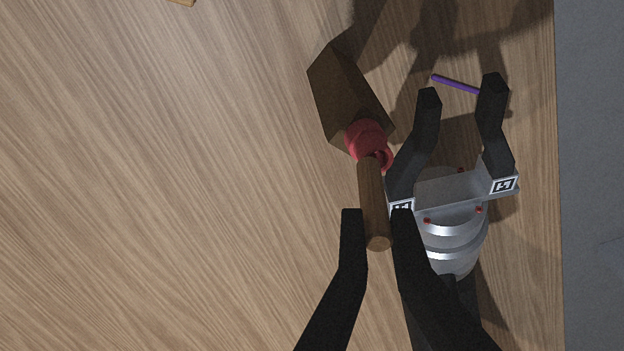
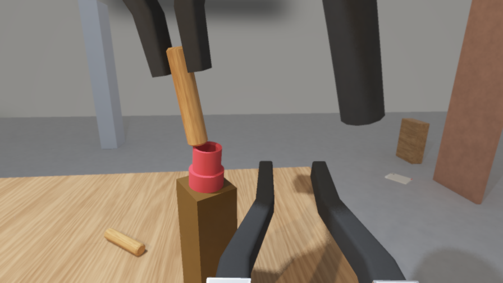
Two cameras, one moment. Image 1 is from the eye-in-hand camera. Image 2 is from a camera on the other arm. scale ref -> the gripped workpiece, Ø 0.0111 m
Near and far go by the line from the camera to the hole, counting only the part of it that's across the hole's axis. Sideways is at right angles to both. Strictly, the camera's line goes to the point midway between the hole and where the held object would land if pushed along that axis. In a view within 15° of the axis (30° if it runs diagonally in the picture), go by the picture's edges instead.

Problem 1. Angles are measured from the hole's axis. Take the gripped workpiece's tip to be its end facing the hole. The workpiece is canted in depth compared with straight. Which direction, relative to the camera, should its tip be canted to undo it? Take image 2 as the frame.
Away from the camera

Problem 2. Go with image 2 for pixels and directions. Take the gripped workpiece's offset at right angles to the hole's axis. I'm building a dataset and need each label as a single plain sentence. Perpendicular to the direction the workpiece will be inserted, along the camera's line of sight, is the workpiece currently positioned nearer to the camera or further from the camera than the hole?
It is positioned further from the camera.

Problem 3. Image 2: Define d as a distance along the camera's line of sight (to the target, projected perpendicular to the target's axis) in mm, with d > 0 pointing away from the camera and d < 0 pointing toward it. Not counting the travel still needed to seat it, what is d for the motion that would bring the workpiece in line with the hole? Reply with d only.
-2

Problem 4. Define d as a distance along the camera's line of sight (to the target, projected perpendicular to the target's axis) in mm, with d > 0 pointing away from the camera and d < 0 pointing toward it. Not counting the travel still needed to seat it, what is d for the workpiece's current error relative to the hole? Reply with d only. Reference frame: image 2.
2

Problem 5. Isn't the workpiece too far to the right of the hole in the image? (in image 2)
No

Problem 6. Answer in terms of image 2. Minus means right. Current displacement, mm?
5 mm

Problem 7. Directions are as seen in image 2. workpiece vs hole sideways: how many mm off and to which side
5 mm, left

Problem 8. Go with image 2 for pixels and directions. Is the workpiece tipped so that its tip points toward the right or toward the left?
Its tip points toward the right.

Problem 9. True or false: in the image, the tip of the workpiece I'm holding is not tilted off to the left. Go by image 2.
True
